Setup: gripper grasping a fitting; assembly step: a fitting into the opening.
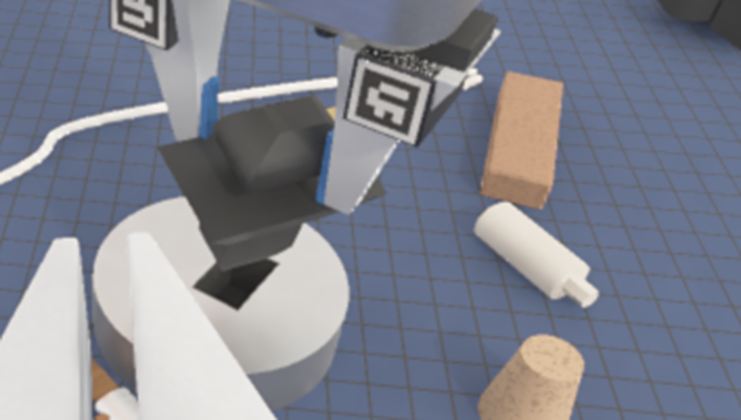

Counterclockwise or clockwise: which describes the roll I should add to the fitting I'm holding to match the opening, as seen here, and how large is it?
Counterclockwise, 30.2°.

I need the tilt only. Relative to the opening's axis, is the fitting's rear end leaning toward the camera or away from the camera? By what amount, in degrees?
Toward, 9.8°

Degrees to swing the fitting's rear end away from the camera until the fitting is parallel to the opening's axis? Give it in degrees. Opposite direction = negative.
9.8

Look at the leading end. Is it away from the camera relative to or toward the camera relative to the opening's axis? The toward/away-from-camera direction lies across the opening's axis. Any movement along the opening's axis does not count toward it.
Toward

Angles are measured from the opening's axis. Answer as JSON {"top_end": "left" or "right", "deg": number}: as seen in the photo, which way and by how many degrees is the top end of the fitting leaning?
{"top_end": "right", "deg": 8.4}

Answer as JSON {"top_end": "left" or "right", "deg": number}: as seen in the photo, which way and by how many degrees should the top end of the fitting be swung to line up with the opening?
{"top_end": "left", "deg": 8.4}

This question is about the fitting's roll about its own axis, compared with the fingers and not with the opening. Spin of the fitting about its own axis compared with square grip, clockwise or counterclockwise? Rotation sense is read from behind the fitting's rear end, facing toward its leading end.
Clockwise
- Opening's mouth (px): (236, 275)
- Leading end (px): (241, 248)
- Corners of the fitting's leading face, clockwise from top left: (204, 240), (259, 225), (277, 255), (221, 271)
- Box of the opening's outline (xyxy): [192, 242, 278, 309]
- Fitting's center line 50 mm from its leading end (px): (289, 127)
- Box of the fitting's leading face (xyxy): [204, 225, 277, 271]
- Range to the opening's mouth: 28.6 cm
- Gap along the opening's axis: 20 mm
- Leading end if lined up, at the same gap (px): (243, 226)
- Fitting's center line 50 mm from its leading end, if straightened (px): (263, 100)
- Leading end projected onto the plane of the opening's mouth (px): (233, 296)
